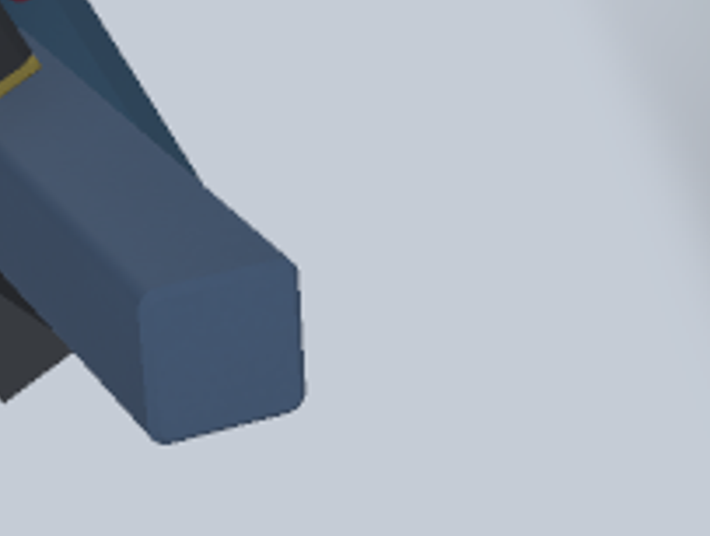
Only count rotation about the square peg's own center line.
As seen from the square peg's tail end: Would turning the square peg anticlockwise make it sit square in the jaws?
No
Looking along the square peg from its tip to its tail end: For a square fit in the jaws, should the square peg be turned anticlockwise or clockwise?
Anticlockwise
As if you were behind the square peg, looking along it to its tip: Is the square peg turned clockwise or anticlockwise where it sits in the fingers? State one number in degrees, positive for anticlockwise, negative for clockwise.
26
